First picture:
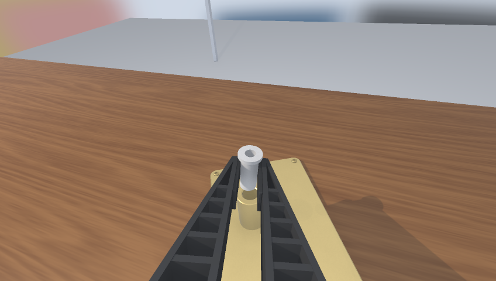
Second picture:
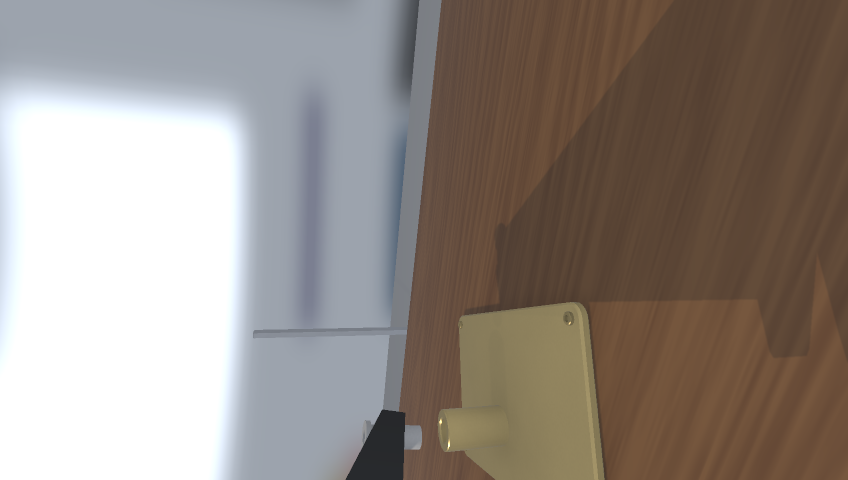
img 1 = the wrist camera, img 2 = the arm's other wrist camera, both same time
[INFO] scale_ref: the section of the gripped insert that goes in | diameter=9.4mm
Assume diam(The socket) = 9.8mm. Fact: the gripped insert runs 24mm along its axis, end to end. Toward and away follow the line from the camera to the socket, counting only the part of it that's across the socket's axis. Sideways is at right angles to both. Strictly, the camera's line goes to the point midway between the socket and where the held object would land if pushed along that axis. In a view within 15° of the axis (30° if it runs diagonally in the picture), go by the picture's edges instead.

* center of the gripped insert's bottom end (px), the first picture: (248,184)
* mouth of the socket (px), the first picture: (250,192)
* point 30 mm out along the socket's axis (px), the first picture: (247,156)
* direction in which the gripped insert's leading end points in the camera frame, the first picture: [-0.05, 0.76, 0.65]
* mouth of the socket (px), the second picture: (442,430)
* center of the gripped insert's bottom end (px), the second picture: (419,437)
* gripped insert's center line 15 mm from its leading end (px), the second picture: (384,437)
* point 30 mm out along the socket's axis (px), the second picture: (375,436)
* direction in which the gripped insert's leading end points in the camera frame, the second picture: [0.96, 0.13, 0.26]
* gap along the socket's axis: 12 mm
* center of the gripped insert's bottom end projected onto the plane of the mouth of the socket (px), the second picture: (445,434)
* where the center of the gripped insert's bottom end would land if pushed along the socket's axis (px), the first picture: (249,197)
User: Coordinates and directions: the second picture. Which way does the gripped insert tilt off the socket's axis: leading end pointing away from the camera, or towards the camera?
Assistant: away
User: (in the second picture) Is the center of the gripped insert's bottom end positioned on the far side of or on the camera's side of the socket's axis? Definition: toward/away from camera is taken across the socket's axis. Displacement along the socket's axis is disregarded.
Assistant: camera's side
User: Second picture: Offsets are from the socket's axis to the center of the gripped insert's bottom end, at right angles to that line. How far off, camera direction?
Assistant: 3 mm too close to the camera.
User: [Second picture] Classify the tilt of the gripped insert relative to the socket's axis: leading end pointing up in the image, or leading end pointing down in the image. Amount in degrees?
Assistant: 5 degrees down
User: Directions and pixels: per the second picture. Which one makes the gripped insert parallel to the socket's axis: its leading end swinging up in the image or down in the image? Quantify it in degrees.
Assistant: 5 degrees up
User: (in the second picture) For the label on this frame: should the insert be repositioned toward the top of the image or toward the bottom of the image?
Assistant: Top
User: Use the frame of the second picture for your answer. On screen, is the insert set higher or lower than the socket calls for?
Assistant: lower
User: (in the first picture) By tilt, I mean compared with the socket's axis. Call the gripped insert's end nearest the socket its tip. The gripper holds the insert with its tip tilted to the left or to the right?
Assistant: The tip is tilted to the left.
